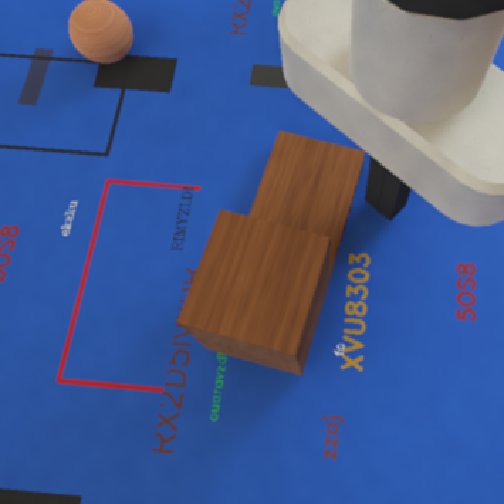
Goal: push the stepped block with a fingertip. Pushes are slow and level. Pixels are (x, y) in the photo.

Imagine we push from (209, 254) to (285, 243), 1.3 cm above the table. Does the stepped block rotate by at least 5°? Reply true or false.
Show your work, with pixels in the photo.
In the photo, it goes mostly right.
The center of mass is at (273, 274). Projected to the push's height, it's at (276, 283).
The push's line passes above the center of mass.
Pushing right, above the center of mass, turns it clockwise.
Answer: true
